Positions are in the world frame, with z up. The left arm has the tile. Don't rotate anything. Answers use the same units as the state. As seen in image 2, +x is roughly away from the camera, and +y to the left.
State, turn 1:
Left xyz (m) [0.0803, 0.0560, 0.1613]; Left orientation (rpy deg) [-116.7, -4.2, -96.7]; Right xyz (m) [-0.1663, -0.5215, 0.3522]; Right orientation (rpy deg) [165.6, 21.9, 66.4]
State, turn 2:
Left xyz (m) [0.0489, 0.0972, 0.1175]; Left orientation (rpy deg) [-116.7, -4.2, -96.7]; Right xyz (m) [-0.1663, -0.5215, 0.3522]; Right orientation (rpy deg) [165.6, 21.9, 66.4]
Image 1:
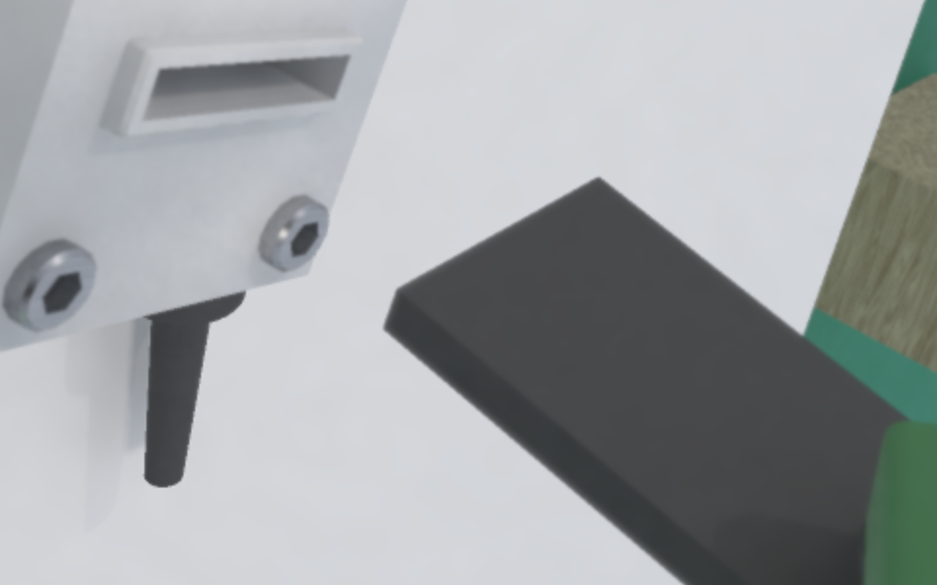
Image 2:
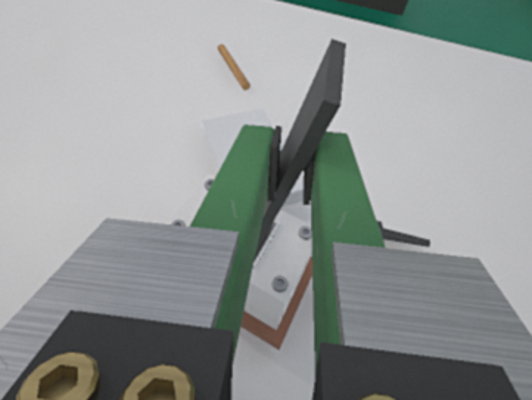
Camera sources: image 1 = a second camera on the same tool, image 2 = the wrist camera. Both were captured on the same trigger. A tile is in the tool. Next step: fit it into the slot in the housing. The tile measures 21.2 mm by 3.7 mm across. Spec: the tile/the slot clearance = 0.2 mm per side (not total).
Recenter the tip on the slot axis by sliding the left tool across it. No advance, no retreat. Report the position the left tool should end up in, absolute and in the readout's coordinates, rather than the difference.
[0.0526, 0.0952, 0.1175]
